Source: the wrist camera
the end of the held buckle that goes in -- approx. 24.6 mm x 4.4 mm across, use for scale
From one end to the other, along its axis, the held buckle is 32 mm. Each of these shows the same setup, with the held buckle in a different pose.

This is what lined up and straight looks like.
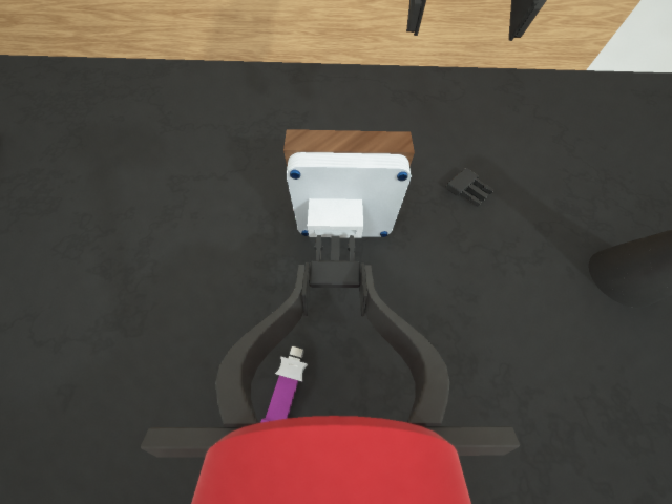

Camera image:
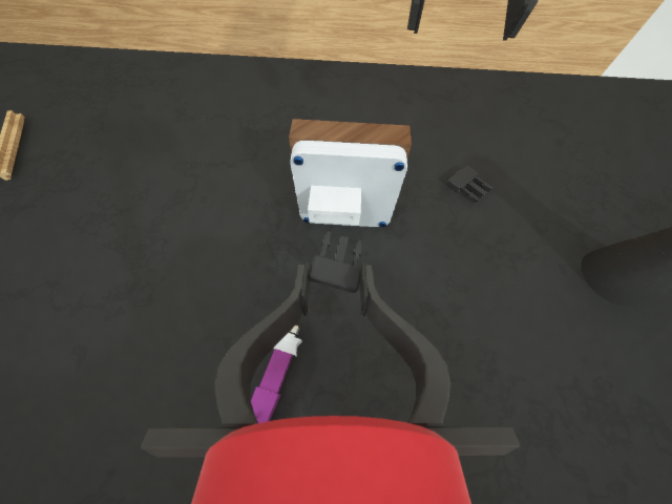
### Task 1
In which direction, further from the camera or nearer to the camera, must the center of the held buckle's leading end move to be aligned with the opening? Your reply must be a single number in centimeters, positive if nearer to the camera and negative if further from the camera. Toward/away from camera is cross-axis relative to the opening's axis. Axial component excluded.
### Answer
-0.40
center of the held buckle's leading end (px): (344, 237)
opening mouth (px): (334, 217)
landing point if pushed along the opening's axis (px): (345, 214)
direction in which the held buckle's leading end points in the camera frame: [0.21, -0.86, 0.46]

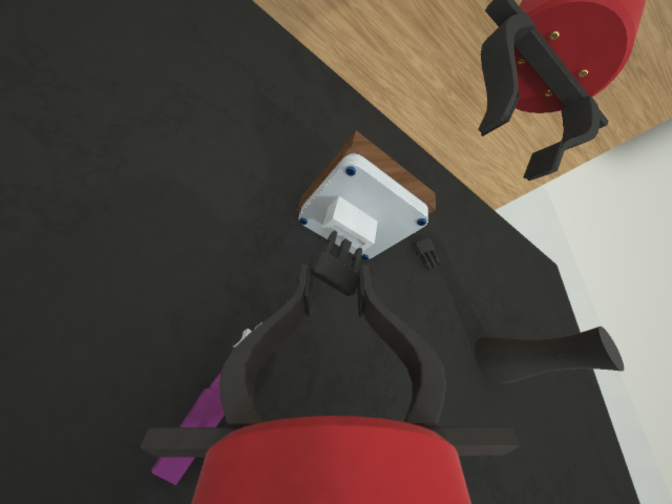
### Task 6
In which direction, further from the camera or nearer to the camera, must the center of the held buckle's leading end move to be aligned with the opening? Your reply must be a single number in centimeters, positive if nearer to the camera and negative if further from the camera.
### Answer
-0.53
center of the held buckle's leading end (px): (347, 241)
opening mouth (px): (348, 236)
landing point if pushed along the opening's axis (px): (349, 230)
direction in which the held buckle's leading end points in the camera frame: [0.28, -0.77, 0.57]

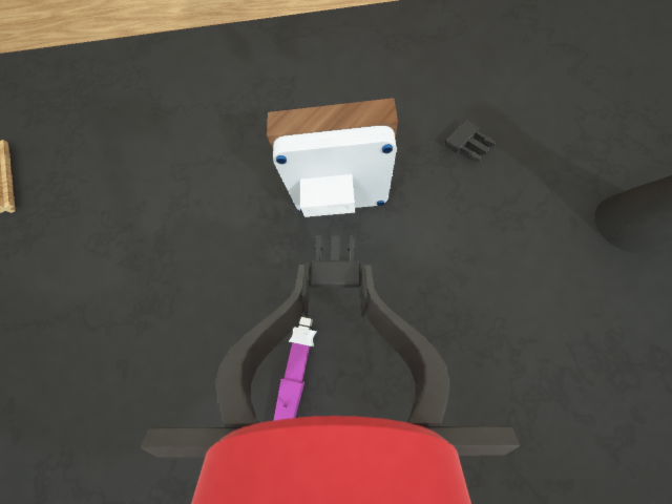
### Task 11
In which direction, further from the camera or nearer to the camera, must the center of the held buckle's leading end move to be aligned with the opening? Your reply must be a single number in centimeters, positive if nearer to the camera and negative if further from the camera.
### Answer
-0.17
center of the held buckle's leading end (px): (335, 237)
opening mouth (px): (328, 210)
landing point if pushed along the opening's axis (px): (333, 208)
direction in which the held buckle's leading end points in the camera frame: [0.00, -0.88, 0.47]

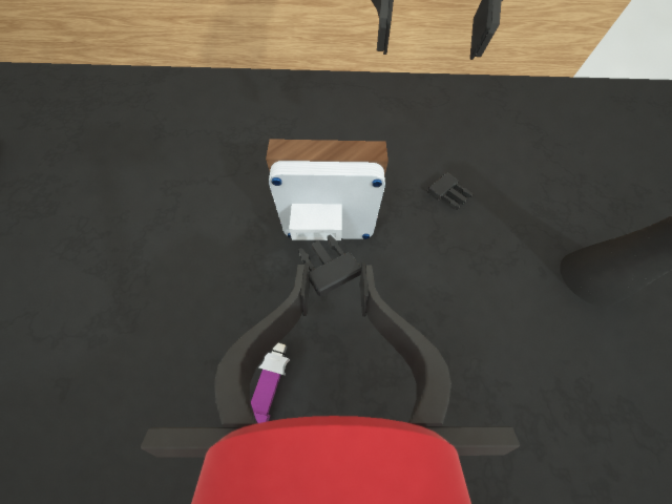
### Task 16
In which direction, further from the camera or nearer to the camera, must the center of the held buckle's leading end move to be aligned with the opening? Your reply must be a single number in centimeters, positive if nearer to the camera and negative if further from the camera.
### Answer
-0.73
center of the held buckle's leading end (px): (314, 243)
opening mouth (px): (316, 234)
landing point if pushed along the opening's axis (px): (315, 228)
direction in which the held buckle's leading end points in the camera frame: [-0.51, -0.70, 0.50]

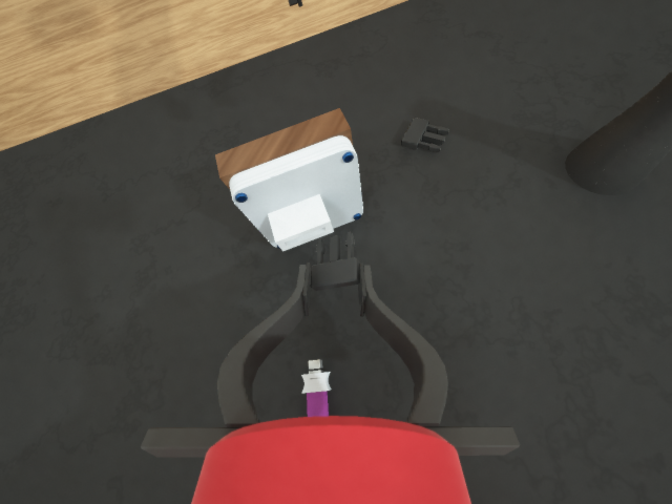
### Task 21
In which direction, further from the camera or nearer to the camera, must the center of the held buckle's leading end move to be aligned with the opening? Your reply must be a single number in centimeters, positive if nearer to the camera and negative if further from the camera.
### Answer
0.60
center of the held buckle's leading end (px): (335, 237)
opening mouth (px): (305, 236)
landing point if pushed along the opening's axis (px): (333, 232)
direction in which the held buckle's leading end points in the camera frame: [0.00, -0.88, 0.47]
